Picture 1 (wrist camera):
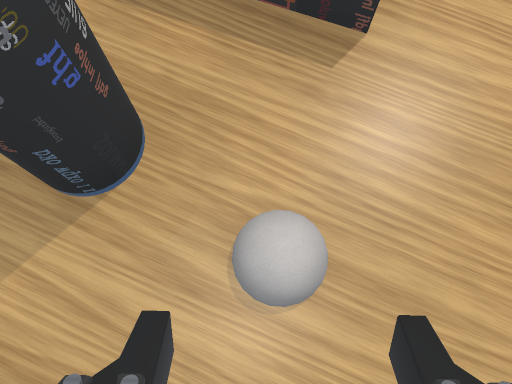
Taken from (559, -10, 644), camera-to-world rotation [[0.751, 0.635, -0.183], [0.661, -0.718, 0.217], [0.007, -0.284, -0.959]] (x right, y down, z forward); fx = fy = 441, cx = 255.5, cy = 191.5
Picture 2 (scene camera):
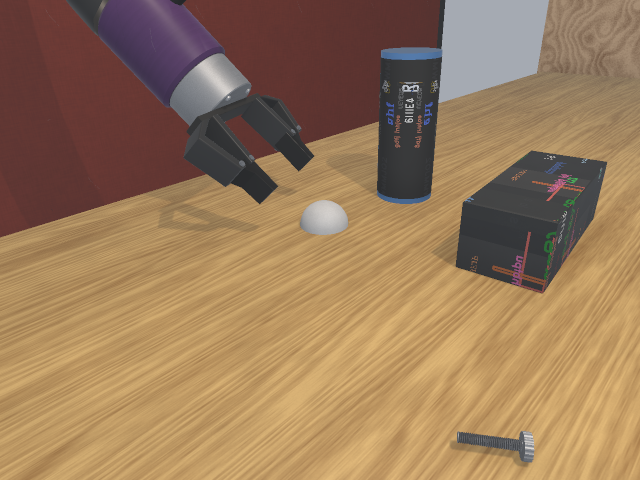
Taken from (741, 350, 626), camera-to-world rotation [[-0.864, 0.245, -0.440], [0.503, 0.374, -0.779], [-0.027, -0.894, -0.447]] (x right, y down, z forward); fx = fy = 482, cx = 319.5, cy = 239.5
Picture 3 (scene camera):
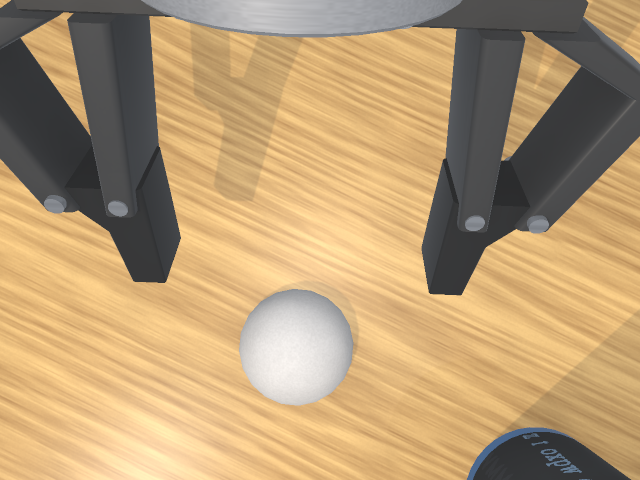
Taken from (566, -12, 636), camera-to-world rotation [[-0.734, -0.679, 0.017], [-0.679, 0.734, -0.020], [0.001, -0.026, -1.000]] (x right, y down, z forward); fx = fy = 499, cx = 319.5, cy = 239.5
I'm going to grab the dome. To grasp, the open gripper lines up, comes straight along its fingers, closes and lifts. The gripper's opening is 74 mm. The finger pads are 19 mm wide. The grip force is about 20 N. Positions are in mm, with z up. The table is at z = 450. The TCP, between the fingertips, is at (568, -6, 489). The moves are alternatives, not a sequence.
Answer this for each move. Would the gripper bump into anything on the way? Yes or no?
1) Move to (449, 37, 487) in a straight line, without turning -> Yes
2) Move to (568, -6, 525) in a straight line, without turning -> No
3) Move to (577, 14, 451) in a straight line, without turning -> Yes
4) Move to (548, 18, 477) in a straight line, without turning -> No
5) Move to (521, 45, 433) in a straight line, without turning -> Yes
